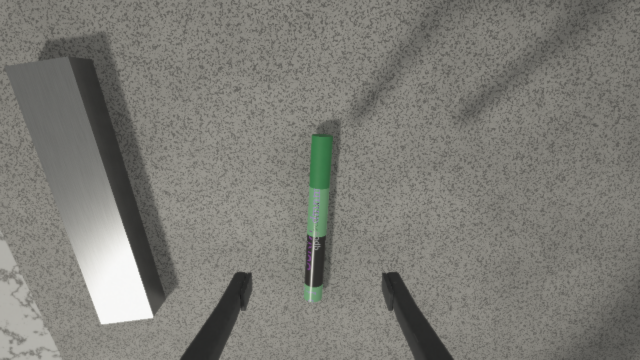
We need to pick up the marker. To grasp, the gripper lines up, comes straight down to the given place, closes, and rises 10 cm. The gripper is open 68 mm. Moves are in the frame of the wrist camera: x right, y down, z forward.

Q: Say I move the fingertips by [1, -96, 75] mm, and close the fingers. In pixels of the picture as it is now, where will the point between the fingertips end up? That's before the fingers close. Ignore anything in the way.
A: [318, 122]

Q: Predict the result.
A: The fingers miss it, and close on air.

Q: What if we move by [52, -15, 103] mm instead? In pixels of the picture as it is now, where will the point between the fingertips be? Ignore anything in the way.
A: [380, 225]

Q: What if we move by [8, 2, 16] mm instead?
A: [331, 276]

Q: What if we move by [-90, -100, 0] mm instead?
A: [146, 90]

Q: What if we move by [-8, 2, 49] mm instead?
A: [305, 260]

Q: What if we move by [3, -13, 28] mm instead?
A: [322, 245]

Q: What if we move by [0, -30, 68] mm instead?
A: [317, 211]

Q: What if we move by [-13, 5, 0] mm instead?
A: [291, 289]
